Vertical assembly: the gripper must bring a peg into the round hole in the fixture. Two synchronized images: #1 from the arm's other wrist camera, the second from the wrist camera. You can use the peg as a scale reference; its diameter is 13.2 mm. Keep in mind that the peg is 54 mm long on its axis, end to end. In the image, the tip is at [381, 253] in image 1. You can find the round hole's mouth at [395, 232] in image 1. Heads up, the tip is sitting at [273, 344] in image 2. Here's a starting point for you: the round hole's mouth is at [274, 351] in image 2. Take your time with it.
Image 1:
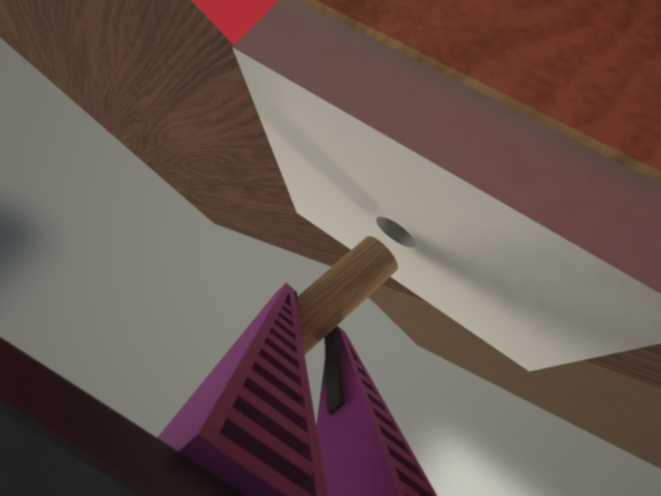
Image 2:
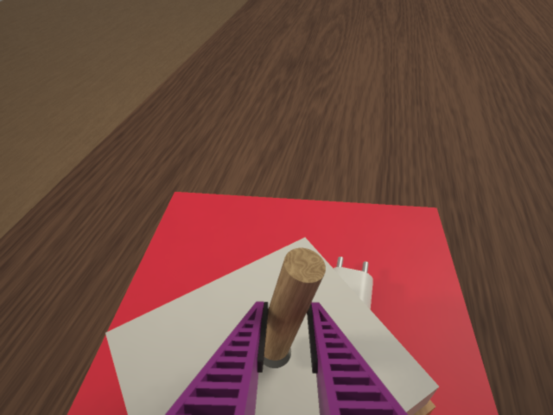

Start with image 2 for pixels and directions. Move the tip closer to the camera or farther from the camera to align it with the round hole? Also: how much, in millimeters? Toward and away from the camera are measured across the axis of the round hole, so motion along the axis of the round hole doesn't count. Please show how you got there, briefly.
Image 2: tip at [273, 344], round hole at [274, 351]
Image 1: tip at [381, 253], round hole at [395, 232]
Let g be the gap along the axis, d the offset away from image 2's camera, and s the offset to the right in image 2
s ≈ -0.2 mm
In image 2 it looks 2.8 mm out along the axis: 0.43 g + 0.9 d = 2.8
In image 1 it looks 7.4 mm out along the axis: 0.94 g + 0.31 d - 0.1 s = 7.4
Solving: g = 8.1 mm, d = -0.8 mm
Answer: Farther, 0.8 mm
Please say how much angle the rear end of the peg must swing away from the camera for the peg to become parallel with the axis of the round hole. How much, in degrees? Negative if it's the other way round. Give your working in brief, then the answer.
Tip at [273, 344]
50 mm back along its center line: [301, 272]
If it were straight, that would be at [270, 269]
The difference has a component of 3.3 px closer to the camera
At about 2.59 px/mm, that's 3.3 / 2.59 = 1.3 mm
Its rear end leans asin(1.3 / 50) = 1° that way, so its tip points farther from the camera
Answer: 1
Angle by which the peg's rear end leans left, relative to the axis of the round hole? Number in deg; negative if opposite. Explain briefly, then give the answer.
Tip at [273, 344]
50 mm back along its center line: [301, 272]
If it were straight, that would be at [270, 269]
The difference has a component of 31.6 px right
At about 3.17 px/mm, that's 31.6 / 3.17 = 10.0 mm
Its rear end leans asin(10.0 / 50) = 12° that way, so its tip points left
Answer: -12
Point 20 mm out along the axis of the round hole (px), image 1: [355, 285]
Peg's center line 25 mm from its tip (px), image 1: [317, 310]
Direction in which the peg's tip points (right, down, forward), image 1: [0.74, -0.62, 0.27]
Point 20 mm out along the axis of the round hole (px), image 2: [273, 327]
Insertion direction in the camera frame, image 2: [0.03, 0.73, 0.68]
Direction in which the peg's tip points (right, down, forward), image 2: [-0.17, 0.71, 0.68]
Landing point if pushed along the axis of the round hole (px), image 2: [274, 353]
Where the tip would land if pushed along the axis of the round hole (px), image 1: [397, 232]
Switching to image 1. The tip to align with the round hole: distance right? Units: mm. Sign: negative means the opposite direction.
-0.4
